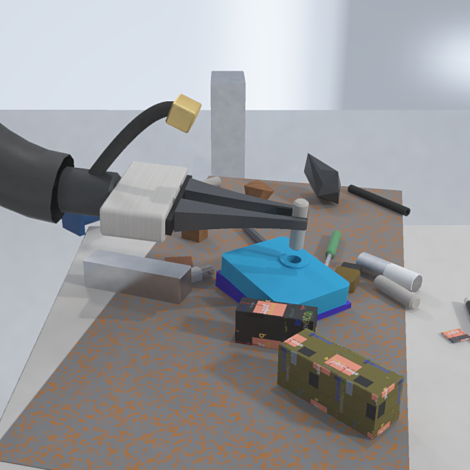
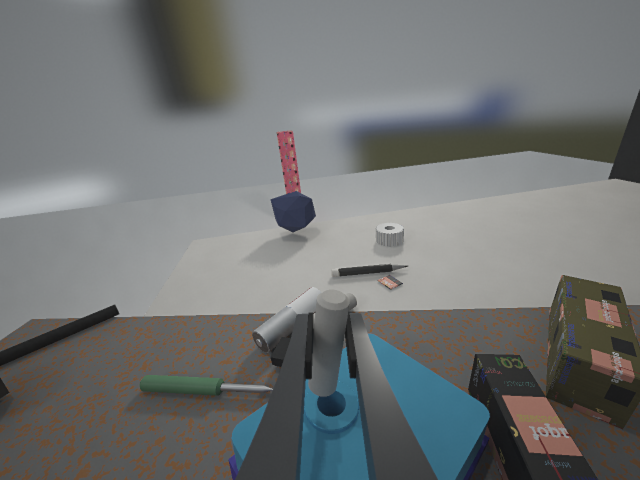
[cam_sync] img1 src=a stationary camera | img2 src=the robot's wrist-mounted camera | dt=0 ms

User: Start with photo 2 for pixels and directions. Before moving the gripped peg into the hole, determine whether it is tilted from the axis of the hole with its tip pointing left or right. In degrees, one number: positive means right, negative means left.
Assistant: -6
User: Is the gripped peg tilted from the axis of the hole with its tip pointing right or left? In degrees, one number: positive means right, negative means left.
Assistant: -6
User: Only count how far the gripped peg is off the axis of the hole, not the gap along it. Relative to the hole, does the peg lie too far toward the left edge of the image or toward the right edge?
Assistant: It lies too far toward the left edge.
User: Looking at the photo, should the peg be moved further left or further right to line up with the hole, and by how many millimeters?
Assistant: Further right, 4.8 mm
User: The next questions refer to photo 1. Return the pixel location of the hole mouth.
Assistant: (293, 259)
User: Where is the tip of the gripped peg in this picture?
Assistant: (295, 247)
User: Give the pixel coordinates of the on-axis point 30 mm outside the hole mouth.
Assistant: (297, 233)
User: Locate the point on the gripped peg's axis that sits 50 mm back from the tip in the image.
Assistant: (300, 205)
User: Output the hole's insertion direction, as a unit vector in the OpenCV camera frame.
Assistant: [-0.07, 0.87, 0.49]
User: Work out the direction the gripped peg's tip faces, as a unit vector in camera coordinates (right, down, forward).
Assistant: [-0.04, 0.82, 0.58]
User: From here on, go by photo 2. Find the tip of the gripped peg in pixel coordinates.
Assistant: (322, 386)
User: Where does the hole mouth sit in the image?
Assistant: (331, 402)
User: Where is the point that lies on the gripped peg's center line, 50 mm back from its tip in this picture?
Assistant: (332, 304)
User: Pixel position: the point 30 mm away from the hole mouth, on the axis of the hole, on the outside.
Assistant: (331, 358)
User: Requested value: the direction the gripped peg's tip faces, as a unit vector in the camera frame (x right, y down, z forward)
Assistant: [-0.10, 0.93, 0.36]
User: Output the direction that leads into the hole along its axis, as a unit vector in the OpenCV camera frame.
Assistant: [0.00, 0.93, 0.36]
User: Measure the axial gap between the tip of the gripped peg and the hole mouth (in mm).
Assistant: 11.2 mm
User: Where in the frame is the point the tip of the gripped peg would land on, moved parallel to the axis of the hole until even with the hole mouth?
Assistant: (322, 402)
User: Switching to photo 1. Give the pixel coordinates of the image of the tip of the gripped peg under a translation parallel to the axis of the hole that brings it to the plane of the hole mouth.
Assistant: (294, 256)
